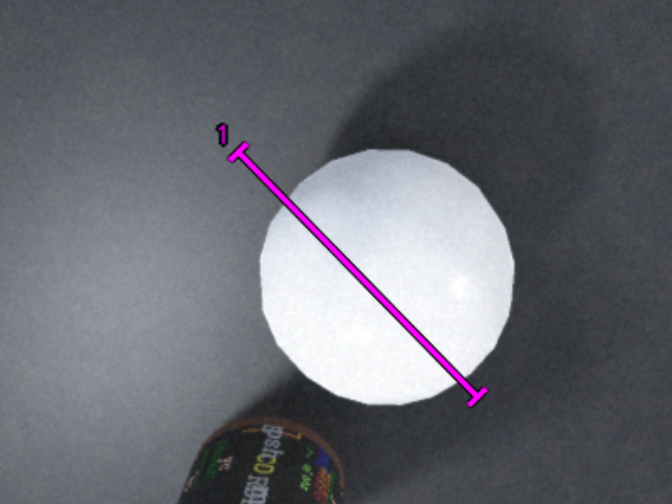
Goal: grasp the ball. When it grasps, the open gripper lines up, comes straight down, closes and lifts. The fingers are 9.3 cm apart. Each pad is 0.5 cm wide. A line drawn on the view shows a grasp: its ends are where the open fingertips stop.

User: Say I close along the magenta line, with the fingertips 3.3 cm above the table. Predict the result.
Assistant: It's held firmly, and lifts cleanly.
